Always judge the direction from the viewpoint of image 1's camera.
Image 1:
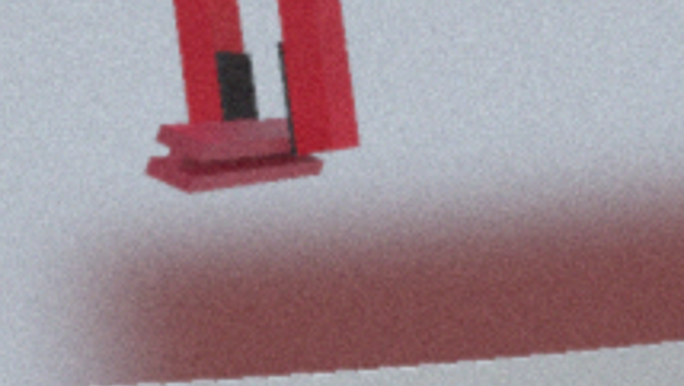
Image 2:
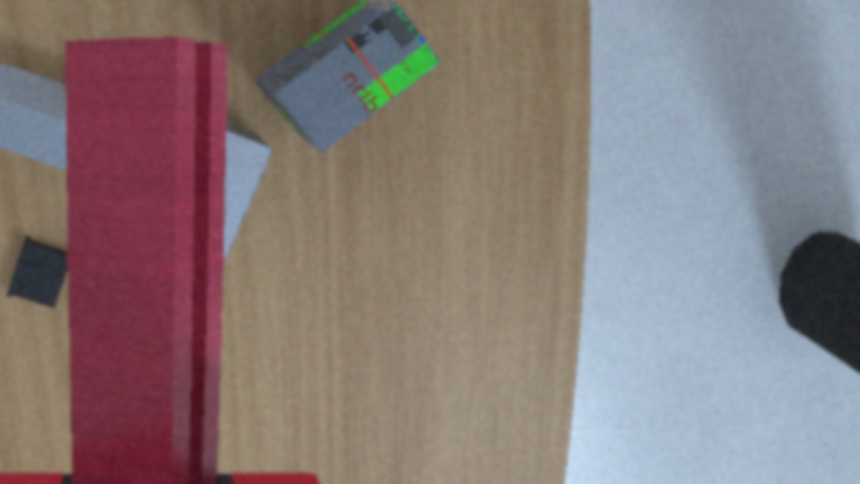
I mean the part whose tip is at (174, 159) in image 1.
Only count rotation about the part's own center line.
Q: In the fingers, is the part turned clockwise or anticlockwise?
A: clockwise
